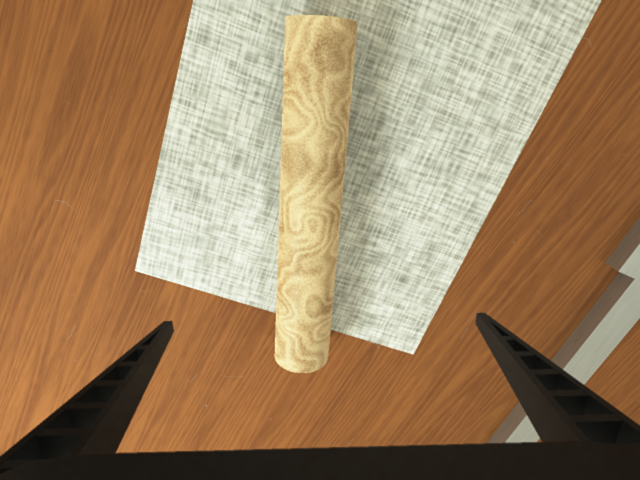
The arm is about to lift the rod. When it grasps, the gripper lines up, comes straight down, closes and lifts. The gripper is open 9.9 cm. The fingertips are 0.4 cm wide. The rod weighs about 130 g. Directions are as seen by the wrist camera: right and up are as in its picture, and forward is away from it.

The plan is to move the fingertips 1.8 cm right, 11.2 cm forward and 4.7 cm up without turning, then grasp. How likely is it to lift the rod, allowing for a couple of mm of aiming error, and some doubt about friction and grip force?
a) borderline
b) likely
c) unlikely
b
